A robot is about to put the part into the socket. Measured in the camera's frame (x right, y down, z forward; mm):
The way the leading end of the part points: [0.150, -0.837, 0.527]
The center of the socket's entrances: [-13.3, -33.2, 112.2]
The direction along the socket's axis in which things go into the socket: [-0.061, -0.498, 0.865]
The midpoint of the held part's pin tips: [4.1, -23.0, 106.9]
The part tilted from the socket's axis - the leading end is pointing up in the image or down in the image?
Up
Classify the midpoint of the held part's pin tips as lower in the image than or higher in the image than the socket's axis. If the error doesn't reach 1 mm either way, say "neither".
Lower
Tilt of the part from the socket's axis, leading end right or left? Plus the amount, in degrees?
12° right
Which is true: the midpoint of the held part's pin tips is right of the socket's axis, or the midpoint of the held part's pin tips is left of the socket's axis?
Right
